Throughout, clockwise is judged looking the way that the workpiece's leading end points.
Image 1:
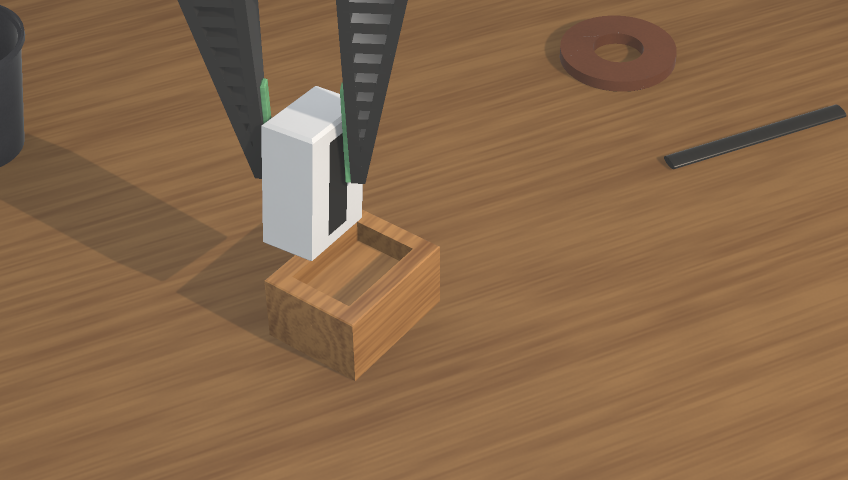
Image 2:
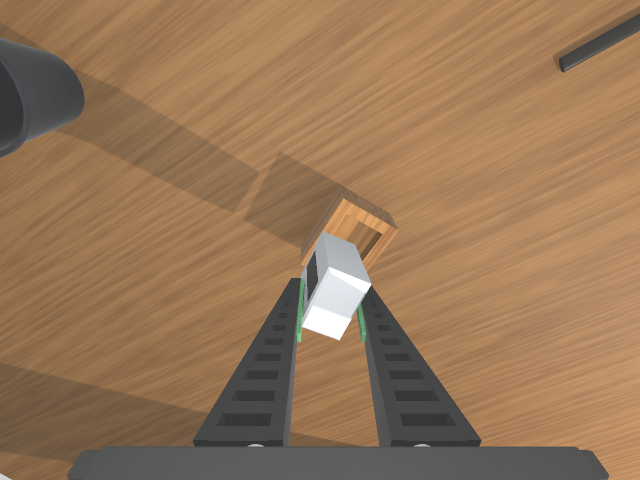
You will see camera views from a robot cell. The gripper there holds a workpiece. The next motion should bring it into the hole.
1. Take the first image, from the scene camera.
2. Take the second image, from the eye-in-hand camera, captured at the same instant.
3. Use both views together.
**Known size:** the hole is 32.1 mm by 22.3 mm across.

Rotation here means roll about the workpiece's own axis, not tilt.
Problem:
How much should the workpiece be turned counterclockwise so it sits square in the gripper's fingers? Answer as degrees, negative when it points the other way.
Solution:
+25

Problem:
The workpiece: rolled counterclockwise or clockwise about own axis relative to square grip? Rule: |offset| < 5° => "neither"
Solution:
Clockwise
